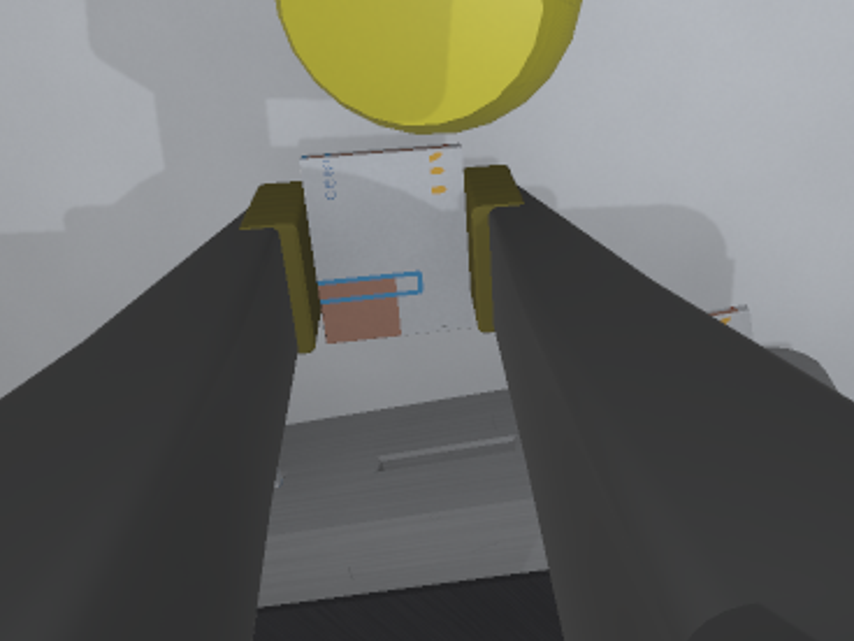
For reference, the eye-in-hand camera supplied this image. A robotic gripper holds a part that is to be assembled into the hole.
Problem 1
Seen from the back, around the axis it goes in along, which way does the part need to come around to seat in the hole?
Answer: Clockwise

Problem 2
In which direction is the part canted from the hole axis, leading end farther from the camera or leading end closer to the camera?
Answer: farther

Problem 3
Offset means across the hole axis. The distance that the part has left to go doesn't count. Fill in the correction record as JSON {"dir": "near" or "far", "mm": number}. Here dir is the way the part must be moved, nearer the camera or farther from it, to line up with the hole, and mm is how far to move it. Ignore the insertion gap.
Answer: {"dir": "near", "mm": 1}

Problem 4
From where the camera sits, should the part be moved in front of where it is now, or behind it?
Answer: in front

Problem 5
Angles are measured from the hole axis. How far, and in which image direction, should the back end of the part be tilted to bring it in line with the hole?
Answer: 10° to the left

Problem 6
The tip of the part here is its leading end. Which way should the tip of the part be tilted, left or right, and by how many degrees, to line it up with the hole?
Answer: Right, 10 degrees

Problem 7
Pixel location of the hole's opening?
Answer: (444, 453)

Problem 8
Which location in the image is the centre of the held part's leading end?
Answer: (400, 333)

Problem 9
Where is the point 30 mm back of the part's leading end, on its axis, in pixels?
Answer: (383, 163)

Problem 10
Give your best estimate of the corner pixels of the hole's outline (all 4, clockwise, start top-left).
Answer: (379, 458), (512, 437), (511, 448), (376, 469)

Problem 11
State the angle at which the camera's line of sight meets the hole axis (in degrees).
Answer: 52°

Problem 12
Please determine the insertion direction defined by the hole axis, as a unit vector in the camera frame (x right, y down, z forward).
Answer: [0.22, 0.91, 0.35]

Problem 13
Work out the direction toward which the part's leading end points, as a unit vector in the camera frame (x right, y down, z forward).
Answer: [0.03, 0.93, 0.37]

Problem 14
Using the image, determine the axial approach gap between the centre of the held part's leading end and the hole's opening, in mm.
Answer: 25 mm

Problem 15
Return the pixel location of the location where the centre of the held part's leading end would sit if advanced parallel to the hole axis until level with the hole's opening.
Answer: (439, 451)
